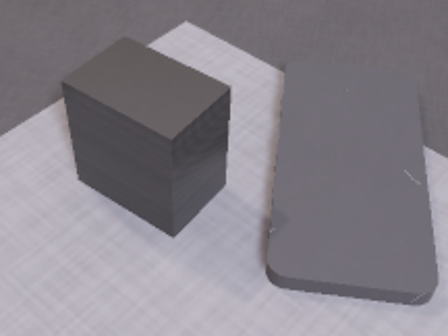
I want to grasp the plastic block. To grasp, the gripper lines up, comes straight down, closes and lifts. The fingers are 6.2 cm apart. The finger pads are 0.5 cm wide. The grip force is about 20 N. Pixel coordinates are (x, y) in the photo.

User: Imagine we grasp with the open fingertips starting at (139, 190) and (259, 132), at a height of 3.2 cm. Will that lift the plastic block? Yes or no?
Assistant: No
